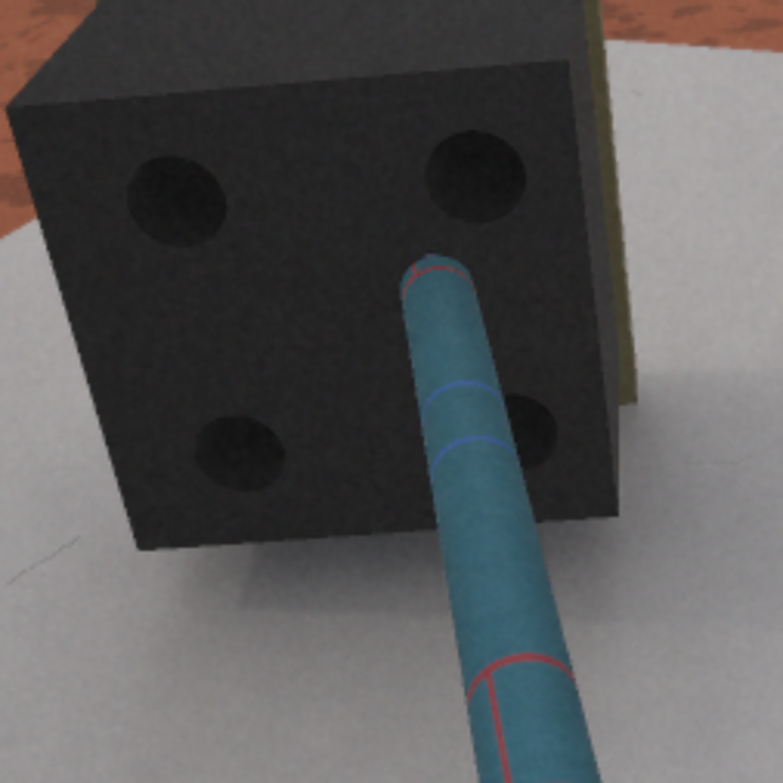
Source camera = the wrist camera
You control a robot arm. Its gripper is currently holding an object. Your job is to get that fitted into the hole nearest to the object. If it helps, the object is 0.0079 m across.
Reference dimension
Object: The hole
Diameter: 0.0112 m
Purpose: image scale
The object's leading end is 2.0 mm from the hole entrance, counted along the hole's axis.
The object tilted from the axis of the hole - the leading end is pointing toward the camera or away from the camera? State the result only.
away

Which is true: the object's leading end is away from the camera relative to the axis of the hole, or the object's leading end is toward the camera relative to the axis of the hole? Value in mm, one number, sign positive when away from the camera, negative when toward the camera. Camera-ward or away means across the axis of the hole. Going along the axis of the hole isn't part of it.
+10

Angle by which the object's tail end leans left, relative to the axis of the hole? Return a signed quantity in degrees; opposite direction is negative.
-10

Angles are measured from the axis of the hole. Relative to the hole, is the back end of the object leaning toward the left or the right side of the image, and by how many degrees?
Toward the right side, 10 degrees

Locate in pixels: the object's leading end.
(429, 254)

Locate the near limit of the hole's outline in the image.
(485, 131)

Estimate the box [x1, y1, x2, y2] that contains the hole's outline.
[425, 130, 525, 223]

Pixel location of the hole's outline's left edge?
(426, 166)

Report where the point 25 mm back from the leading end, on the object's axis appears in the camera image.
(450, 353)

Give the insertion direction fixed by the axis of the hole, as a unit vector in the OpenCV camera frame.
[0.00, -0.52, 0.86]

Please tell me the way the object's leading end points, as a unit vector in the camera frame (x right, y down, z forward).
[-0.18, -0.47, 0.86]

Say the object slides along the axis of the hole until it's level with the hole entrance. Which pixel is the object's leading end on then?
(431, 247)
